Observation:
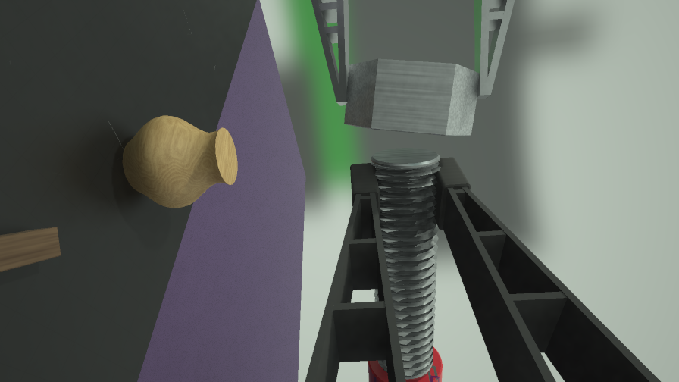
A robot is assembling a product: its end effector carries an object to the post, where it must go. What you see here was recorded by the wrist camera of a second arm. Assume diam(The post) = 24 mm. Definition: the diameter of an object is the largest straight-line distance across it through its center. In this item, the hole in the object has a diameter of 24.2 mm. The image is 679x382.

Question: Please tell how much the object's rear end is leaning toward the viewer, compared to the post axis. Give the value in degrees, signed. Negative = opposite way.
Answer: -7.9

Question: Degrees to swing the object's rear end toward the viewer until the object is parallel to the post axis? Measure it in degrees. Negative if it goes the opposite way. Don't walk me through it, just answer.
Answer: 7.9

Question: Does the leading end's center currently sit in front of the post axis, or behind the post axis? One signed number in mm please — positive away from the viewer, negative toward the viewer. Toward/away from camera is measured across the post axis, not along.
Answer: 7.8

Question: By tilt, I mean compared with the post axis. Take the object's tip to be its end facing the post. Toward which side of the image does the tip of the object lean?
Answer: Left

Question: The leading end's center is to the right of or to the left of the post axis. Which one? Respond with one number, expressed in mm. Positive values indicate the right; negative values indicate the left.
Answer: 0.4

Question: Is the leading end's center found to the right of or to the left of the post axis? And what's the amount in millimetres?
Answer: Right, 0.4 mm

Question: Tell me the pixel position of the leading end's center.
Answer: (406, 129)

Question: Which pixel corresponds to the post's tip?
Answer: (404, 155)

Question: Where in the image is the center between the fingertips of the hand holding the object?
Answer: (410, 100)

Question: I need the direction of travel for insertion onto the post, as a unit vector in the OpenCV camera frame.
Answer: [0.06, 0.94, 0.33]

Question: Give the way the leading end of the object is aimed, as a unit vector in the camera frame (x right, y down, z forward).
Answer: [-0.08, 0.97, 0.22]

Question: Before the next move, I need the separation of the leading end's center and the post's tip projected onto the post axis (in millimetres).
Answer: 7.2 mm

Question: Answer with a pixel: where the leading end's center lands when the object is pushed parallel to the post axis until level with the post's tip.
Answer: (405, 149)

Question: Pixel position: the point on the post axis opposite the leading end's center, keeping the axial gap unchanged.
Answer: (404, 134)

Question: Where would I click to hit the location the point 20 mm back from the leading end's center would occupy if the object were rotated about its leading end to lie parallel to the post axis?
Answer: (406, 70)
